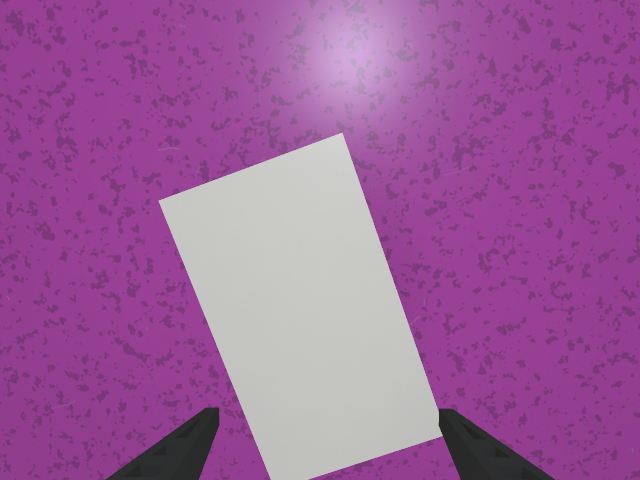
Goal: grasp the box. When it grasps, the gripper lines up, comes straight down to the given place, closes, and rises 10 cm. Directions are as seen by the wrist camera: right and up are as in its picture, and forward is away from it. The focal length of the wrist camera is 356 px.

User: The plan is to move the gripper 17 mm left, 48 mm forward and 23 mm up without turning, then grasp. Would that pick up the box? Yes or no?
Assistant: No

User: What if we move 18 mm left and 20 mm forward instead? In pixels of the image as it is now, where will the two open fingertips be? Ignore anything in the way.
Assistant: (182, 386) and (364, 387)
